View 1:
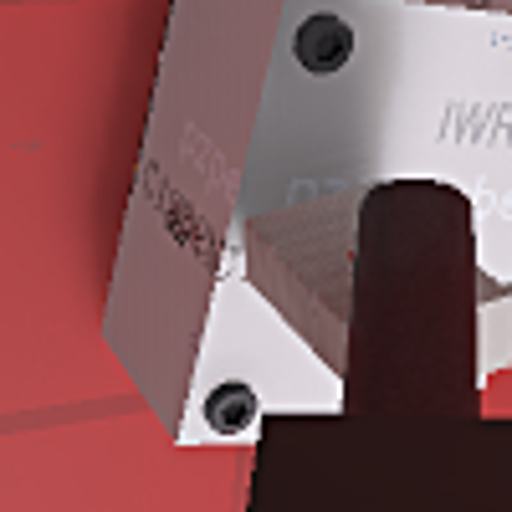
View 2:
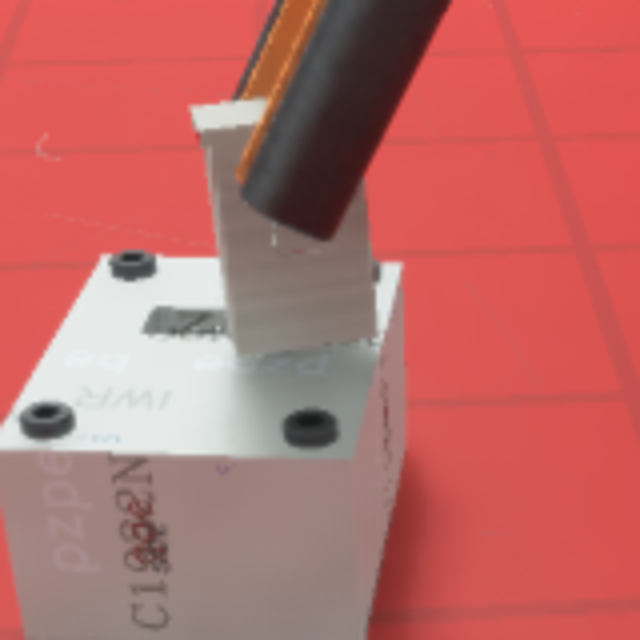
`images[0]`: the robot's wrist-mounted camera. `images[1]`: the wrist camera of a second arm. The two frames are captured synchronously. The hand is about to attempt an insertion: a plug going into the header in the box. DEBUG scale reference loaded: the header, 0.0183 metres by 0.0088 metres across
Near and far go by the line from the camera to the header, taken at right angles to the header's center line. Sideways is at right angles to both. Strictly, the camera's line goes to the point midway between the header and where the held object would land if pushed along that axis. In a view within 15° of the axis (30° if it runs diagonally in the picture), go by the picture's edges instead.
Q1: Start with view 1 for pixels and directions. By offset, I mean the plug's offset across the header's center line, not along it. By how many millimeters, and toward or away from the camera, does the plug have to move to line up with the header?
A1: 16.1 mm away from the camera.
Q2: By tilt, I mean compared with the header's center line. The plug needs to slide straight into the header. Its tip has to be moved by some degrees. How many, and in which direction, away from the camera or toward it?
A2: 2.8 degrees, away from the camera.
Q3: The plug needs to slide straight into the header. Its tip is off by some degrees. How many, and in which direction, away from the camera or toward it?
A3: 2.8 degrees, toward the camera.
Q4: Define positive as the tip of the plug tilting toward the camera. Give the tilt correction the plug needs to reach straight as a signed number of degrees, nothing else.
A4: -2.8
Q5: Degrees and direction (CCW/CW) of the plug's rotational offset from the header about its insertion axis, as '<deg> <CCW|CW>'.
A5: 17.7 CCW
